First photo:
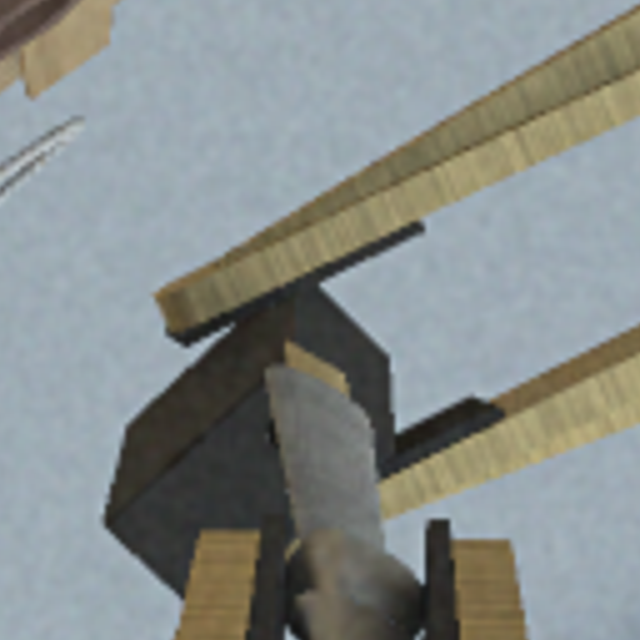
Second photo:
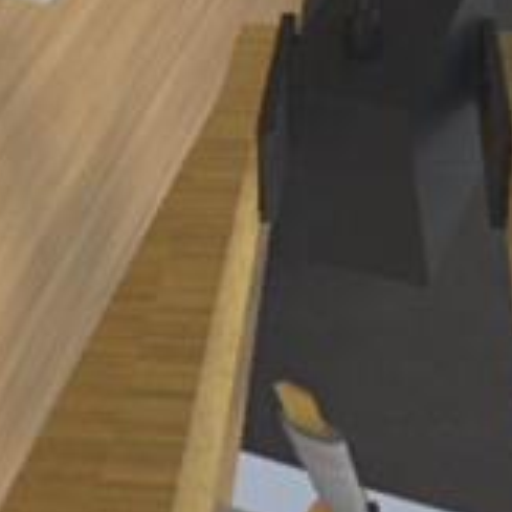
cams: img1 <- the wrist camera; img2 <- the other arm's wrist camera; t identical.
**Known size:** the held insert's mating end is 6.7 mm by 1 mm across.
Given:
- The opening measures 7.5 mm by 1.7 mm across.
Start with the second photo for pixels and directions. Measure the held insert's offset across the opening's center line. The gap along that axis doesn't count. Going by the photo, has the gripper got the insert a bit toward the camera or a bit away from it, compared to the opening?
A bit toward the camera, 6 mm.
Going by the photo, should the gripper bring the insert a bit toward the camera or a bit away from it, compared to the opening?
A bit away from the camera, 6 mm.
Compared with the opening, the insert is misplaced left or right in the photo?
Left
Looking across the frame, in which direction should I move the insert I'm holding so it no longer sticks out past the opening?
To the right.
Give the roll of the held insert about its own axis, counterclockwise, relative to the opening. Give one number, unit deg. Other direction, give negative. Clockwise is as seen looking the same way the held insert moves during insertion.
13
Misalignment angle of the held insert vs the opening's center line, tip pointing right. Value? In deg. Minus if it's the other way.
-4
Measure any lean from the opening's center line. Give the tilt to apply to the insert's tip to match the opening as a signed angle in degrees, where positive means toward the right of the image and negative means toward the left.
+4°
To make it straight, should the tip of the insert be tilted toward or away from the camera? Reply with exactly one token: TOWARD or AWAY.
TOWARD
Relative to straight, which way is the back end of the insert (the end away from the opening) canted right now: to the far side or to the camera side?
Camera side
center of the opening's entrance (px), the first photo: (291, 450)
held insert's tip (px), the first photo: (311, 360)
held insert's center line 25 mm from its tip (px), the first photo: (331, 480)
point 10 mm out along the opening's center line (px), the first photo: (288, 488)
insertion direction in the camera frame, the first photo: [-0.02, -0.42, 0.91]
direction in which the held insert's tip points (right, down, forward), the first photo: [-0.10, -0.47, 0.88]
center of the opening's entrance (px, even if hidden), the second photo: (391, 231)
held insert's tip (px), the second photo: (295, 389)
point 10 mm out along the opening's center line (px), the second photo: (398, 280)
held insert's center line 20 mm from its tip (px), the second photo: (328, 470)
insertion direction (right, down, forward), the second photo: [-0.09, -0.75, -0.66]
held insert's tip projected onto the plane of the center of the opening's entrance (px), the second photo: (269, 294)
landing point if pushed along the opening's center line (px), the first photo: (314, 292)
